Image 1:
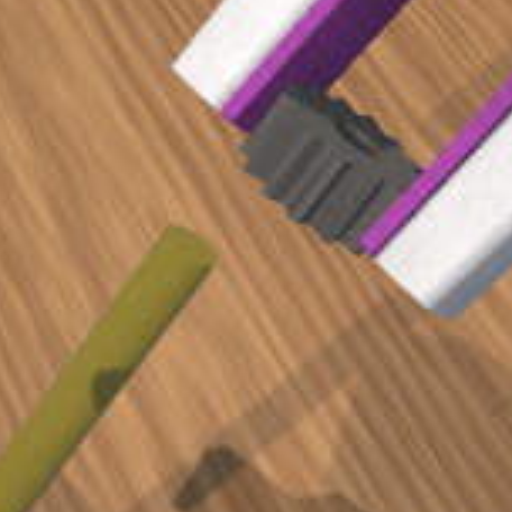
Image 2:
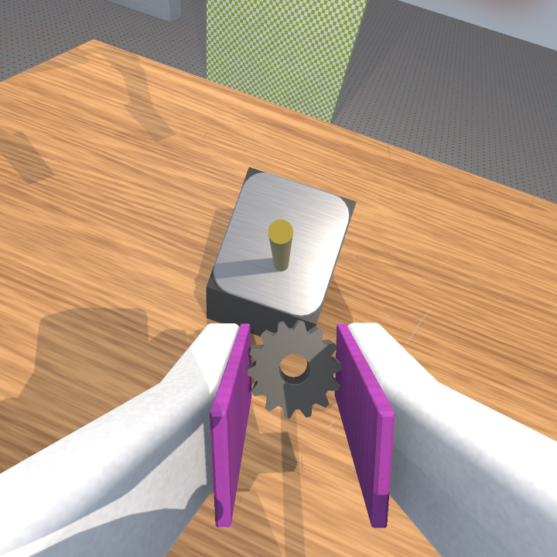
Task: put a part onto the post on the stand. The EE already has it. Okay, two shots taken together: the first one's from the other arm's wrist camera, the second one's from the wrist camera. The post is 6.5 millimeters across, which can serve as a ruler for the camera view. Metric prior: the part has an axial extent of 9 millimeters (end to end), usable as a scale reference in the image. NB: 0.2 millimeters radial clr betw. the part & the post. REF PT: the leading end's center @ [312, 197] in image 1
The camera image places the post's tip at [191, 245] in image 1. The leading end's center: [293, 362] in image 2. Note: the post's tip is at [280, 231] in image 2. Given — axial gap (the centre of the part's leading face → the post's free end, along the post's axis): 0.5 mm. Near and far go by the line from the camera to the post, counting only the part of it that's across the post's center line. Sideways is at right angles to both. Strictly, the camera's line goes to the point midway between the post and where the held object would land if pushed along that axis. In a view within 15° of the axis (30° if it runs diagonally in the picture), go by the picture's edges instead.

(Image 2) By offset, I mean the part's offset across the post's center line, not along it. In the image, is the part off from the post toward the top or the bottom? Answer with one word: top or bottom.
bottom
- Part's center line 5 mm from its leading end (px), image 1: [336, 165]
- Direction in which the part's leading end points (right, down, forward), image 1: [-0.52, 0.73, 0.43]
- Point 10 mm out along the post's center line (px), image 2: [280, 221]
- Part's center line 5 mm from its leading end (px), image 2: [293, 366]
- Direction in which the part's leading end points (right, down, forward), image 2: [0.01, 0.09, 1.00]
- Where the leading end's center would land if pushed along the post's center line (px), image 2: [293, 362]
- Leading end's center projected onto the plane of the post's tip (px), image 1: [309, 200]

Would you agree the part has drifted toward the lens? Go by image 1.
No

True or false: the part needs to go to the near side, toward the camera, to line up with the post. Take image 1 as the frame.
True
